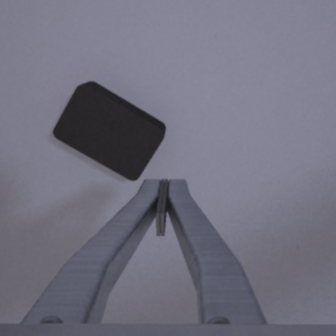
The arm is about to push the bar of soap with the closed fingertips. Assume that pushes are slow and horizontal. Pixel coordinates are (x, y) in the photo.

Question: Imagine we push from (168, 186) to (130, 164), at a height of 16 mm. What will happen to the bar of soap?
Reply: It slides, and turns clockwise by about 15° (seen from above).
